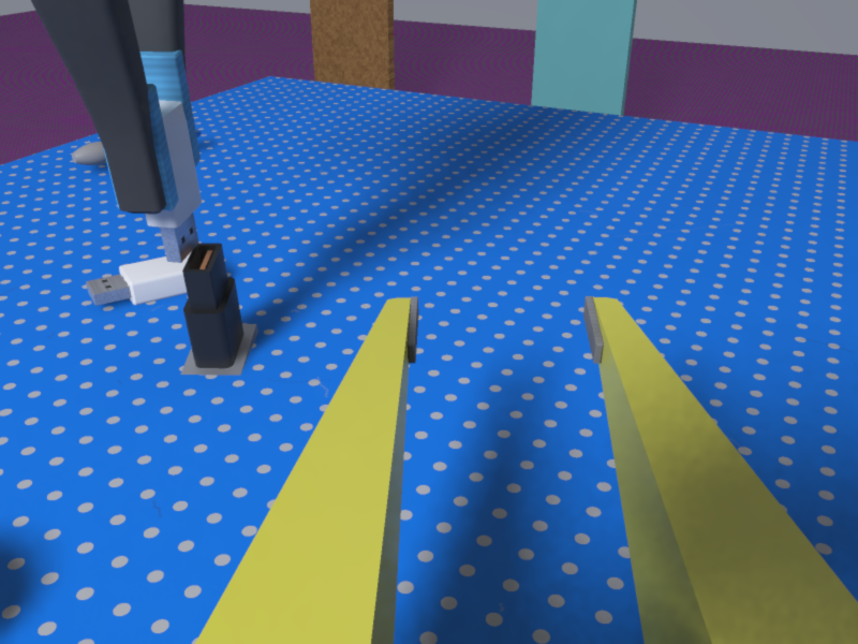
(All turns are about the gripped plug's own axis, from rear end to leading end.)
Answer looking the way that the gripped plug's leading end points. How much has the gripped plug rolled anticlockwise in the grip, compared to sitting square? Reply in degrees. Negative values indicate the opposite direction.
-10
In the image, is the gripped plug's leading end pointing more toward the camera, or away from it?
Away
